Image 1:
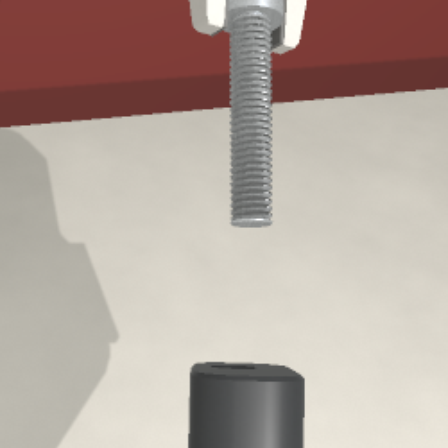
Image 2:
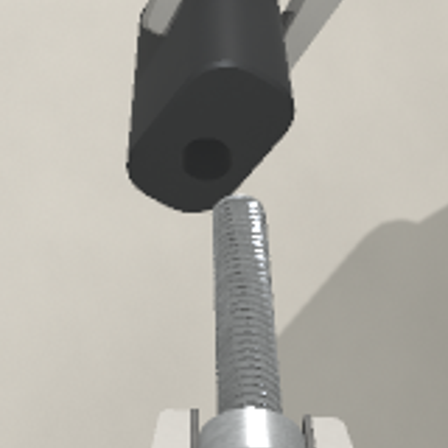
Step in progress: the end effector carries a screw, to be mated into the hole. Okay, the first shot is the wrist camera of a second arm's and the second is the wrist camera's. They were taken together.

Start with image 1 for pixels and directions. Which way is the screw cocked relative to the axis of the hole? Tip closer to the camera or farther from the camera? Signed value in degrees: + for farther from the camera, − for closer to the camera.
-2
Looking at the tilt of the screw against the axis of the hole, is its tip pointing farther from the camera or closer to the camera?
Closer
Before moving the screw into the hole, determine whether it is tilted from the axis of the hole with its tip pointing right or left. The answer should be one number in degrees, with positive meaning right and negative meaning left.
1
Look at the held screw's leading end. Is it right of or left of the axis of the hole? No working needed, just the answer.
Right
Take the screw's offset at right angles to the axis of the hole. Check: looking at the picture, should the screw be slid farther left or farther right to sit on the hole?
Farther left
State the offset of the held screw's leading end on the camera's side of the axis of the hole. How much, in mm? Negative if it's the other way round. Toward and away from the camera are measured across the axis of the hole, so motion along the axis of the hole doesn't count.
10.9
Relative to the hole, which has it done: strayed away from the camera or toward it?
toward
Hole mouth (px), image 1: [233, 367]
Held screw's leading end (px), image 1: [251, 224]
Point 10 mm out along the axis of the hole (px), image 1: [234, 315]
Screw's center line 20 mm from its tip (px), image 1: [250, 119]
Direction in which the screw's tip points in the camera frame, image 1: [-0.01, 0.99, -0.13]
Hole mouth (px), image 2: [206, 159]
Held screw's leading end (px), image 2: [238, 213]
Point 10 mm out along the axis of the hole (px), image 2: [207, 196]
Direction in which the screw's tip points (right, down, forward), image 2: [0.08, -0.51, 0.86]
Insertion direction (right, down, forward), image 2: [0.08, -0.48, 0.87]
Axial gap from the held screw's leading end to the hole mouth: 26.7 mm
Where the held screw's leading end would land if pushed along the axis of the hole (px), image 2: [232, 110]
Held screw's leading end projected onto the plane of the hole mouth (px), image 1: [249, 372]
